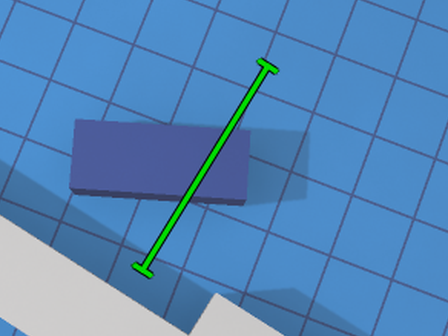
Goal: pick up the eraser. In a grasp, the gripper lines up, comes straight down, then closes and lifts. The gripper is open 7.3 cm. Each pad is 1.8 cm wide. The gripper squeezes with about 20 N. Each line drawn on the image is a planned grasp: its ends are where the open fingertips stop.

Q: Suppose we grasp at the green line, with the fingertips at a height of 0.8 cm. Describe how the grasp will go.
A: It's held firmly, and lifts cleanly.
